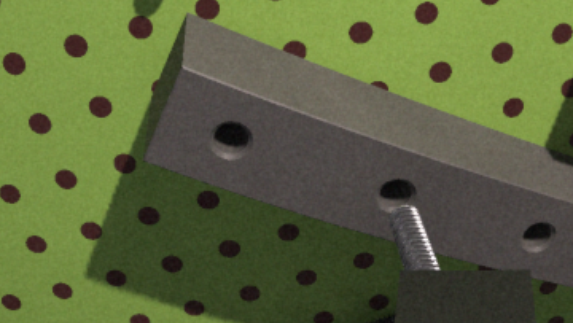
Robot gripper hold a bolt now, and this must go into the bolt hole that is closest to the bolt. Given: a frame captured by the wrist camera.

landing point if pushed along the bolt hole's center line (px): [397, 199]
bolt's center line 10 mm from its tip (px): [416, 252]
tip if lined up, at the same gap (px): [402, 212]
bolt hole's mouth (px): [396, 196]
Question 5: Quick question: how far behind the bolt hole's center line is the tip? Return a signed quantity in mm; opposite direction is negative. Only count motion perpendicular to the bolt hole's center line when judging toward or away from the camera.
1
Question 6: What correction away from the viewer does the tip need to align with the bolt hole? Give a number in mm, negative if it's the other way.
-1
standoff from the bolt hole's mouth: 6 mm
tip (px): [403, 215]
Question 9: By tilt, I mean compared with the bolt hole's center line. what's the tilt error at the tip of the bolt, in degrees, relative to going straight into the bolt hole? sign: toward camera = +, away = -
+6.8°
